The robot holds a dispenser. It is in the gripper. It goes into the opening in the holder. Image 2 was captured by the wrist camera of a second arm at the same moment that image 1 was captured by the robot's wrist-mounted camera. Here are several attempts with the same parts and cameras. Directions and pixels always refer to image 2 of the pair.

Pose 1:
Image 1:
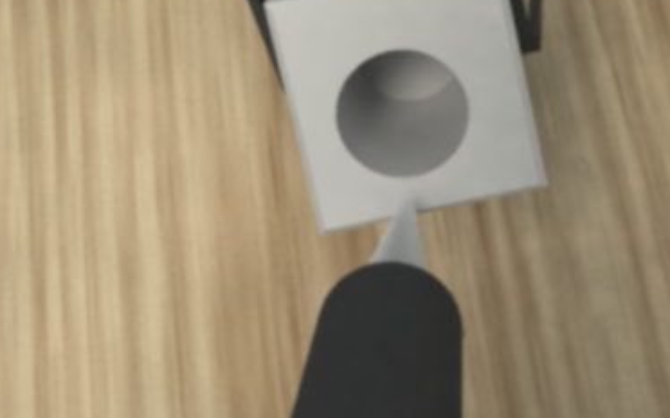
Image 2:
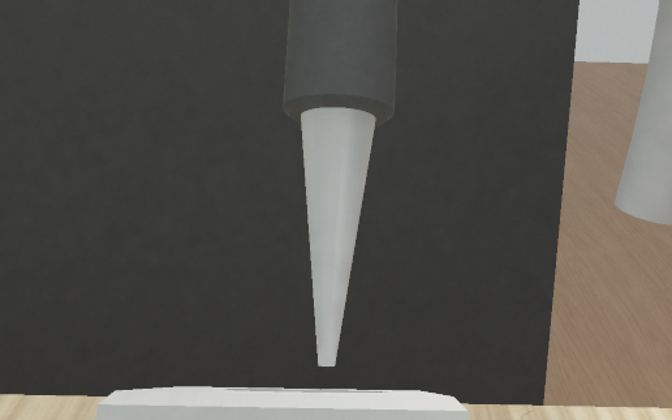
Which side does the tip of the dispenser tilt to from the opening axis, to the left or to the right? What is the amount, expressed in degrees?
Left, 1°
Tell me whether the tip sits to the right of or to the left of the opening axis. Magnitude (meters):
Right, 0.0022 m

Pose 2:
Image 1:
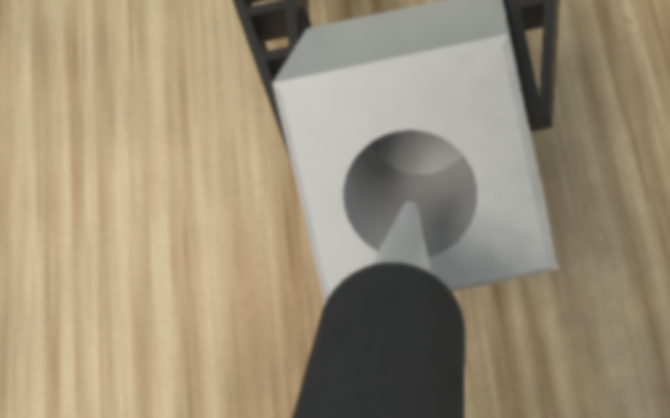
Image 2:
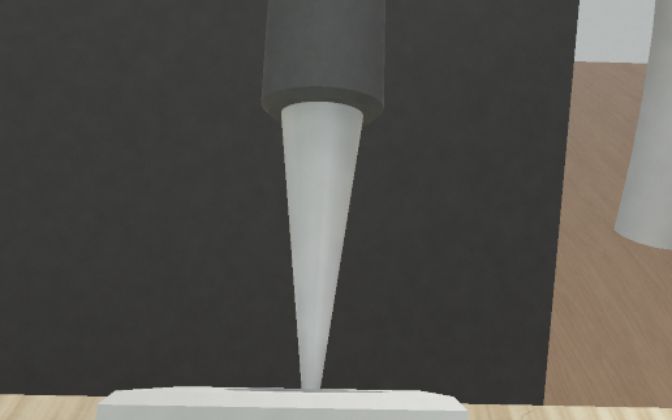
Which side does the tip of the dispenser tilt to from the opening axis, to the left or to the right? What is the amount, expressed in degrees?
0°
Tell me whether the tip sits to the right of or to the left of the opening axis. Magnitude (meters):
Right, 0.0005 m
